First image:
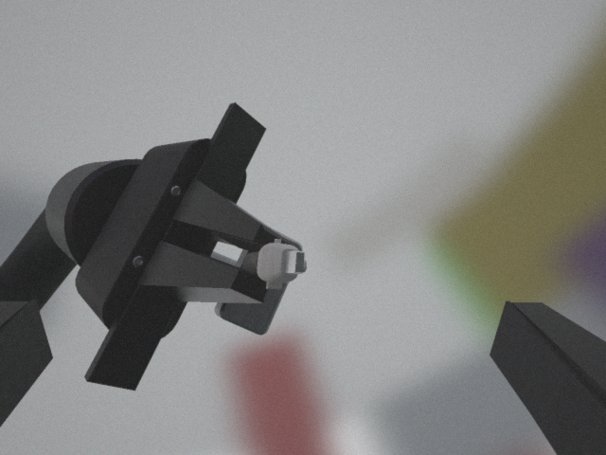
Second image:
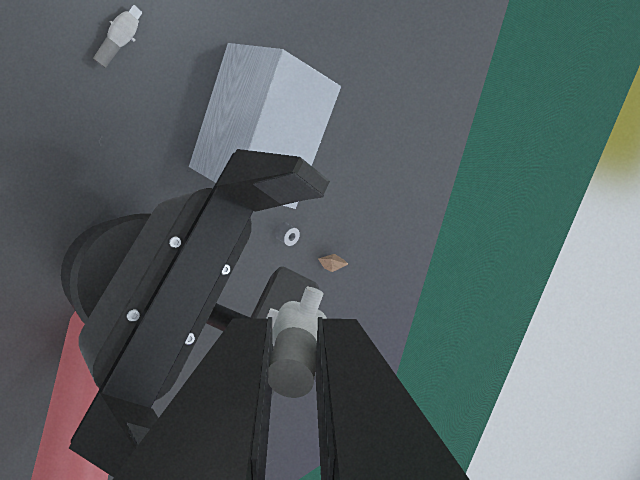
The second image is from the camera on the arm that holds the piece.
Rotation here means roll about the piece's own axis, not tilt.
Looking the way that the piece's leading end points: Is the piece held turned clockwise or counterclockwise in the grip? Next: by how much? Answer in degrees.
18.9 deg clockwise
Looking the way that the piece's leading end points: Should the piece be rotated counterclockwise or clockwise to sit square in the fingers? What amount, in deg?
18.9 deg counterclockwise
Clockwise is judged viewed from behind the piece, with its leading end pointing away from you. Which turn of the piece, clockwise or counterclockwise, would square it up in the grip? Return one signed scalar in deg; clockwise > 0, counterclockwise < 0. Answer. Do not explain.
-18.9
